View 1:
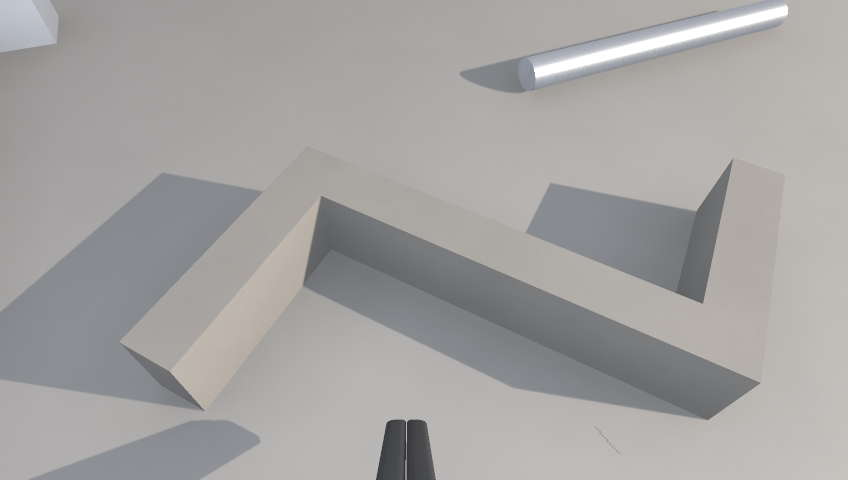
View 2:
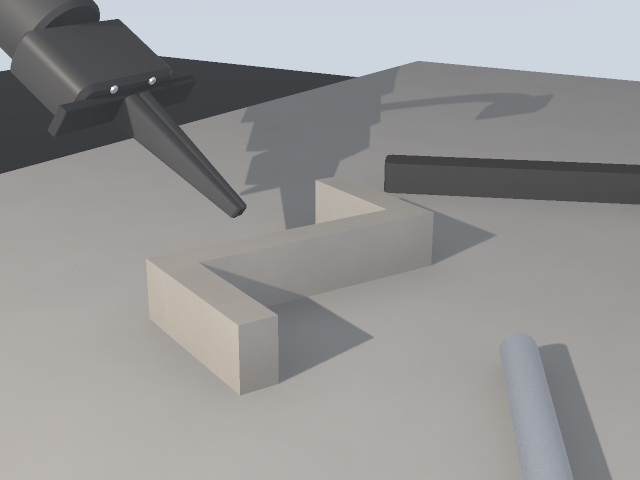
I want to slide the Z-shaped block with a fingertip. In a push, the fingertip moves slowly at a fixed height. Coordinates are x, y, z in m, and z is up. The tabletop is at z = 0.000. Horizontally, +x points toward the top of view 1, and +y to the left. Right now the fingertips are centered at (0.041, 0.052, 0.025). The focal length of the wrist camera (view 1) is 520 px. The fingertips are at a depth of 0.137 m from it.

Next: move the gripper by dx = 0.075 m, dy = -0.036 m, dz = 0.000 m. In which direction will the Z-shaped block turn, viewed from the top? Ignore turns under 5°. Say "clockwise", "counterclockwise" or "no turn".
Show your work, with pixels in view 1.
The push goes from (406, 429) to (513, 214).
In view 1, it goes mostly up.
The center of mass is at (493, 273). Projected to the push's height, it's at (497, 256).
The push's line passes through the center of mass.
Pushing up, through the center of mass, slides it with almost no turn.
Answer: no turn
